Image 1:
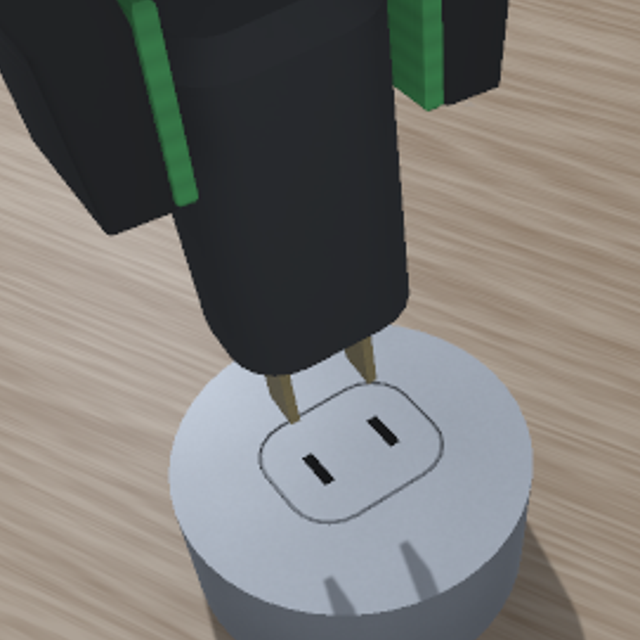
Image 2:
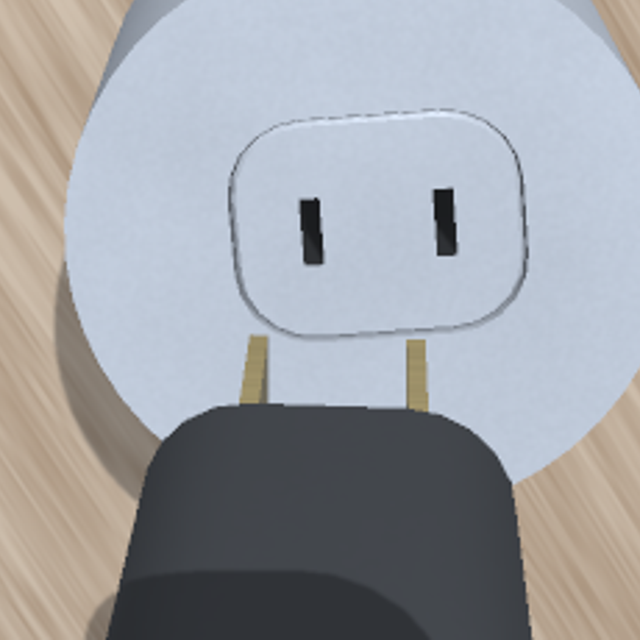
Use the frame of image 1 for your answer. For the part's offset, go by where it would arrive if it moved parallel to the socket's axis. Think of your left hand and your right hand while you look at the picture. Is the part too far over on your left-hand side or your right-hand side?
It's too far over on the left-hand side.
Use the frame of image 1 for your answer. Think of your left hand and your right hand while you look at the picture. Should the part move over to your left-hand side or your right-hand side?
It should move over to the right-hand side.
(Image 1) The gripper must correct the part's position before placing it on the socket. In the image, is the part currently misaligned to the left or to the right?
To the left
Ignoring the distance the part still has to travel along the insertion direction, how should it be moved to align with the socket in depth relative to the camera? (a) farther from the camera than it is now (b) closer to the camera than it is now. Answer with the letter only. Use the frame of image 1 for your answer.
a
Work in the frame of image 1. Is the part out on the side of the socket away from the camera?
No
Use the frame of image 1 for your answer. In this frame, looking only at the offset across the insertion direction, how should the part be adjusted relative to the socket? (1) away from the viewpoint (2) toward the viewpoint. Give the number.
1
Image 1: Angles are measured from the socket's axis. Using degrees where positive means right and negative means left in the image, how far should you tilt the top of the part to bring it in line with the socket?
3°
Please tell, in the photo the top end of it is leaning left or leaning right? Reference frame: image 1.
left
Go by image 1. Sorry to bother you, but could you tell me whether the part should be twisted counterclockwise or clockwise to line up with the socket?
Counterclockwise
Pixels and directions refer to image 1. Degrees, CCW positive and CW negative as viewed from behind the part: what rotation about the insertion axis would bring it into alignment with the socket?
4°
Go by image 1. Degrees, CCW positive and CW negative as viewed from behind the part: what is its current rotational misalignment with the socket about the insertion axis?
-4°
